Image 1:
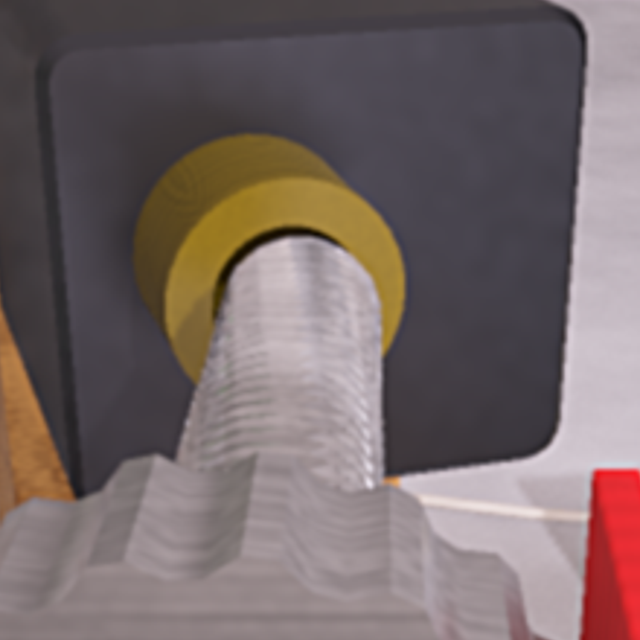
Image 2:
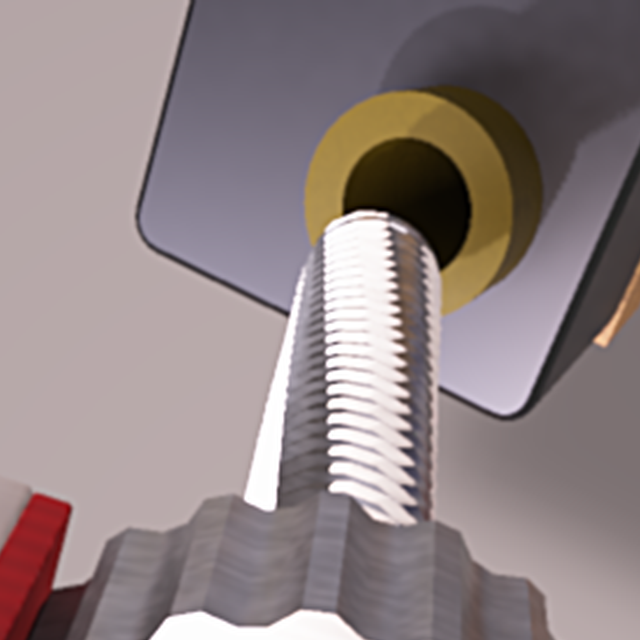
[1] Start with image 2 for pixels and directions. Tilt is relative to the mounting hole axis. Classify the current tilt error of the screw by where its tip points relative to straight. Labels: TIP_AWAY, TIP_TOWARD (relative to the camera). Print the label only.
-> TIP_AWAY

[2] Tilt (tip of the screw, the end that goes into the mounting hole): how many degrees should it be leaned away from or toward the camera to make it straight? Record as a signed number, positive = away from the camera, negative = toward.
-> -10°

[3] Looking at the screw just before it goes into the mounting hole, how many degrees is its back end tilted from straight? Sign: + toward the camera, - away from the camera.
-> +10°

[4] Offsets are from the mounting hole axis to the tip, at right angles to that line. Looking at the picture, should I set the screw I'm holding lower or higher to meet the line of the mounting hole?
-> higher

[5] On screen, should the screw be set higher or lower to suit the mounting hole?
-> higher

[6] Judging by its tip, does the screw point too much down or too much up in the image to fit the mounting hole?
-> up

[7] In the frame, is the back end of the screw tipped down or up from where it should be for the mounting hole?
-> down
